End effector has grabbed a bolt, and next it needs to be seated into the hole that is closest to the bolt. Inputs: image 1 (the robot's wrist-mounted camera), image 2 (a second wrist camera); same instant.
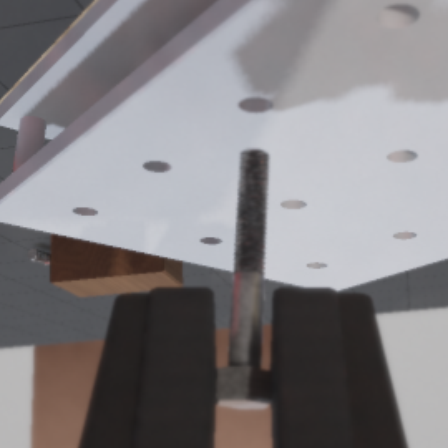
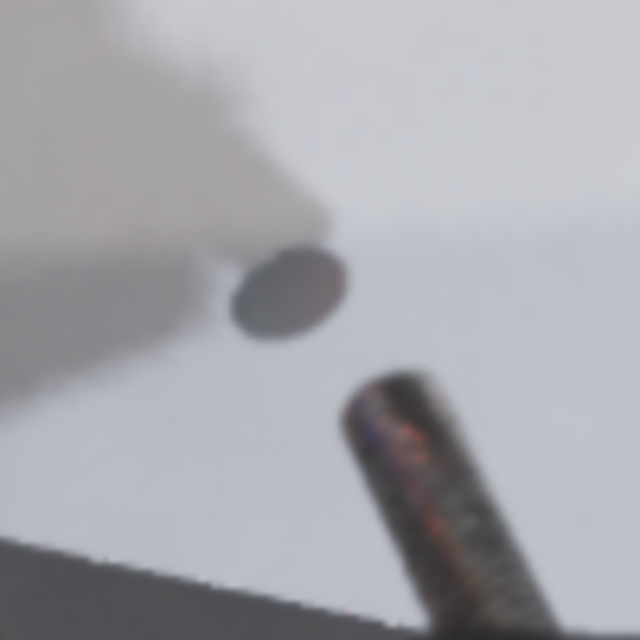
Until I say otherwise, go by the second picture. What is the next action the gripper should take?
Tilt the bolt's tail end 2 deg right, pivoting on its tip. Shift the bolt 1 mm left. Then slide it straight in.
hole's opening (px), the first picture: (255, 105)
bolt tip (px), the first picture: (254, 154)
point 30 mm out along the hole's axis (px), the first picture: (251, 338)
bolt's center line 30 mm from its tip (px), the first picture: (243, 396)
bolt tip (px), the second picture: (390, 405)
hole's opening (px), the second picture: (290, 294)
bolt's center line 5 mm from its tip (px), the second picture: (439, 509)
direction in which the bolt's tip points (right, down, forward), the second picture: [-0.37, -0.67, 0.64]
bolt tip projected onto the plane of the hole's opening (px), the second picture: (326, 285)
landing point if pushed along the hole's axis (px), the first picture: (255, 110)
